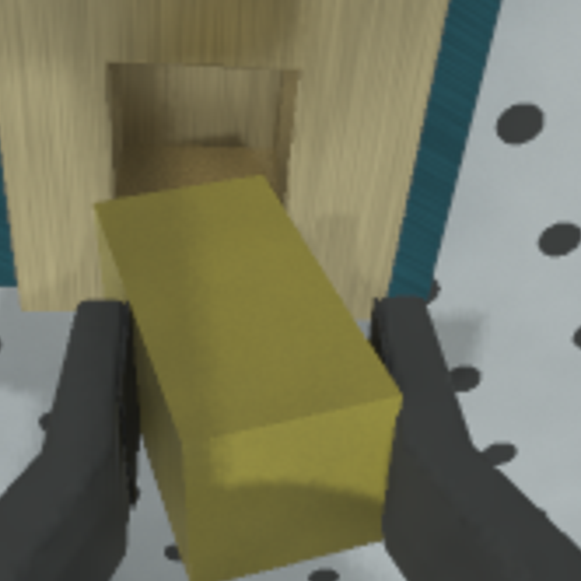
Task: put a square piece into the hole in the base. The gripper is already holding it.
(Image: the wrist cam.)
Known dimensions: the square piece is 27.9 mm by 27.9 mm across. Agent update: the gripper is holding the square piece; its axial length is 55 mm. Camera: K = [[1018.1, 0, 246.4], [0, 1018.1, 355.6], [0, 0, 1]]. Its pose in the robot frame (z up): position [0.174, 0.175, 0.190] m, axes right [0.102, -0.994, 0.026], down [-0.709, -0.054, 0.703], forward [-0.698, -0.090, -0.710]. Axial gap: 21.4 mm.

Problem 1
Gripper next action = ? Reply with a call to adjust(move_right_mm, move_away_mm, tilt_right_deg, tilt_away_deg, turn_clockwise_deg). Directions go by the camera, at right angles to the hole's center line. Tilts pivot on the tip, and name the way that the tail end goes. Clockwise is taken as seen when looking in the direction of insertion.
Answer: adjust(2.8, -7.8, -16, 5, 3)
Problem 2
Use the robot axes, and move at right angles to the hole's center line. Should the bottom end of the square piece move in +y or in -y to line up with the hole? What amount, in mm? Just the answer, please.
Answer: 2 mm -y
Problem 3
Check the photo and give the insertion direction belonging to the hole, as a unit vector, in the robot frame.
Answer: [0.00, 0.00, -1.00]
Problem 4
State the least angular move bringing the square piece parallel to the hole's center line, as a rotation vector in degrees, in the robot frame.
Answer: [-15, -6, 0]
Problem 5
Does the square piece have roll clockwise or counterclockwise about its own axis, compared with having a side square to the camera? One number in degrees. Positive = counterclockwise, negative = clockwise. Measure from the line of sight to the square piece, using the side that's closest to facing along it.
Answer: -18
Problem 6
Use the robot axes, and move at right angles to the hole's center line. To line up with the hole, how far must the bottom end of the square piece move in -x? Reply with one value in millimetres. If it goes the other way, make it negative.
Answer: -8
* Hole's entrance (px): (201, 150)
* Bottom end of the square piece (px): (183, 260)
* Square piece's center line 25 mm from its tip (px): (225, 352)
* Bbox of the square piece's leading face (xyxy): [92, 174, 262, 340]
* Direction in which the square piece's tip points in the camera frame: [-0.30, -0.62, 0.73]
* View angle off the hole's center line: 33°
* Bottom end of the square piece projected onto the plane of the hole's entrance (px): (185, 185)
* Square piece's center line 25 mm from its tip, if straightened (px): (180, 365)
